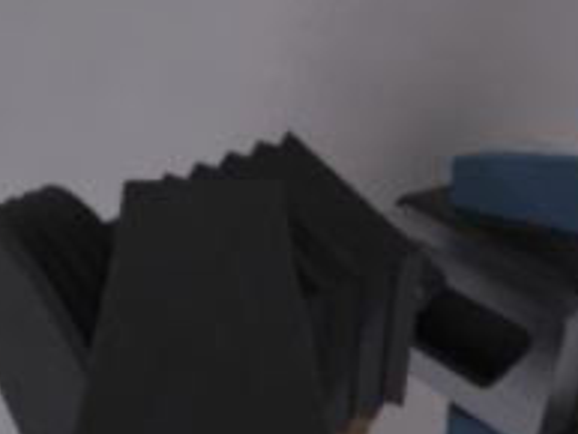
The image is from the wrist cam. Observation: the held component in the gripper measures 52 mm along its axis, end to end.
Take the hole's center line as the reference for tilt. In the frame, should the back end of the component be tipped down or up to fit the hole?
up

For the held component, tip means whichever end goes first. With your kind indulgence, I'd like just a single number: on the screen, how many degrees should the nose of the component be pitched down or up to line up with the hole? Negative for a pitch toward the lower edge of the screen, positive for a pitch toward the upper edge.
-4°

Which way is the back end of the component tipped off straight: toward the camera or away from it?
The back end is tipped away from the camera.

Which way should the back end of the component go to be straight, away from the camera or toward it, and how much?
Toward the camera, 18 degrees.

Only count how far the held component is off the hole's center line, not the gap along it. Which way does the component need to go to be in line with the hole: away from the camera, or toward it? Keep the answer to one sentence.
It needs to go away from the camera.

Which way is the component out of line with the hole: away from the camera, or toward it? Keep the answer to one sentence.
It is out of line toward the camera.

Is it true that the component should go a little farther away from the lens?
Yes

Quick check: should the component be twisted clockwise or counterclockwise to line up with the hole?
counterclockwise

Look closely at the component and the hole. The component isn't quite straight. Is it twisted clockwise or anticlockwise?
clockwise

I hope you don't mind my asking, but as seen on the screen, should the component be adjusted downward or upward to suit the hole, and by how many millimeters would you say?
Downward, 12.7 mm
